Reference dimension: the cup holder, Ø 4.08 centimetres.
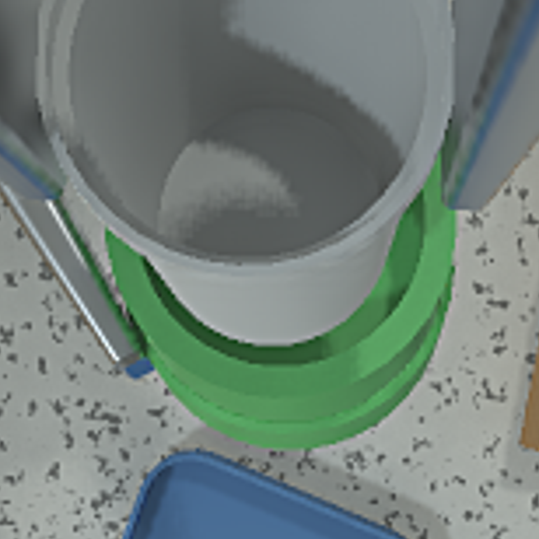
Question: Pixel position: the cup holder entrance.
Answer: (280, 220)
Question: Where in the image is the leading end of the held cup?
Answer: (271, 225)
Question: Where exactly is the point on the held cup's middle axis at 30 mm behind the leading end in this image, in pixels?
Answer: (248, 78)
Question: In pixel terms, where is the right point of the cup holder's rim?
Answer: (423, 198)
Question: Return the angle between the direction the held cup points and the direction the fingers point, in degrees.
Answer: 0.0°
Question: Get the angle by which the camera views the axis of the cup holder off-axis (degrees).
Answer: 24.6°
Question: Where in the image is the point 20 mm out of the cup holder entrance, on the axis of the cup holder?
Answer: (269, 142)
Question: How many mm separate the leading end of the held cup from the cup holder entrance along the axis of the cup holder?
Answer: 13.9 mm
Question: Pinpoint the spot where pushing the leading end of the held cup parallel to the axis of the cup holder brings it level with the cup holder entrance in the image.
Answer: (279, 270)
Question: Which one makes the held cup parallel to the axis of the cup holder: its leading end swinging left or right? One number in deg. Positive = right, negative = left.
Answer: 0.0
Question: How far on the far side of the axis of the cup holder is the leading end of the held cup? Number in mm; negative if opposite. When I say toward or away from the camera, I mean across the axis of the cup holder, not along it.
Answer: -6.8
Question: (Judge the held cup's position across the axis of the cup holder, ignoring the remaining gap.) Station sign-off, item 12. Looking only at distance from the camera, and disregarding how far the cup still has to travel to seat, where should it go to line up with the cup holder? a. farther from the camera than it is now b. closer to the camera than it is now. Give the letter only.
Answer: a
